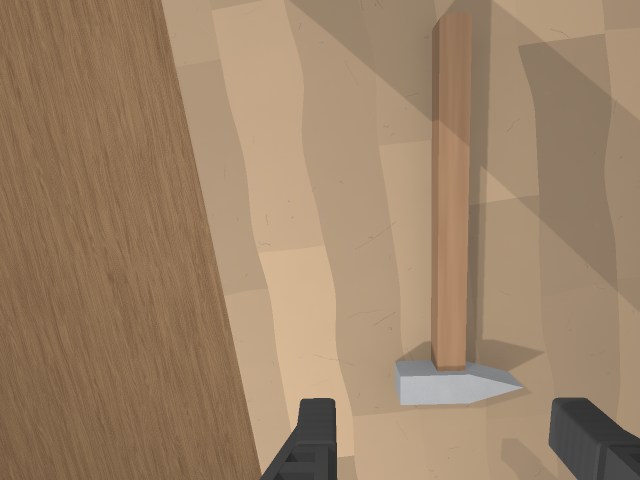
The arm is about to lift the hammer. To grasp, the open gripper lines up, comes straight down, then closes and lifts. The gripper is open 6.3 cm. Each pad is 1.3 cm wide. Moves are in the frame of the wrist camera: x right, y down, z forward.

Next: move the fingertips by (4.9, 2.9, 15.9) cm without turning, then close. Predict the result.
It's held firmly, and lifts cleanly.

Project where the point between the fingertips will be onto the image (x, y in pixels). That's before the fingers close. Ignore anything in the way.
(436, 353)

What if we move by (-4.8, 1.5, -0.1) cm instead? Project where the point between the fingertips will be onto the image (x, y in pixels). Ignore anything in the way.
(279, 475)

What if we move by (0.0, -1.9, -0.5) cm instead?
(447, 363)

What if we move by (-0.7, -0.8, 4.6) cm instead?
(388, 348)

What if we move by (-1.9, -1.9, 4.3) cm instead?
(360, 325)

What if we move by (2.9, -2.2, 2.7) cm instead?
(496, 327)

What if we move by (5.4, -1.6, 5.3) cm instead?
(523, 326)

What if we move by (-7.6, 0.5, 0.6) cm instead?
(193, 428)

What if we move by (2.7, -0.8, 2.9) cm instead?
(486, 362)
